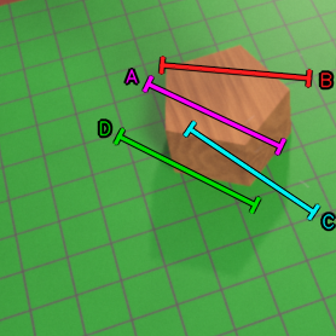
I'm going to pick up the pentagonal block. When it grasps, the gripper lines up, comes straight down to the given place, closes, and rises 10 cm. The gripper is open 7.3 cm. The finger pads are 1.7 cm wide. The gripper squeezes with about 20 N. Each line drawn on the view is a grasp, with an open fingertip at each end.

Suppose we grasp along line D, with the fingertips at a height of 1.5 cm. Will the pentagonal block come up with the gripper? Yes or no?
No
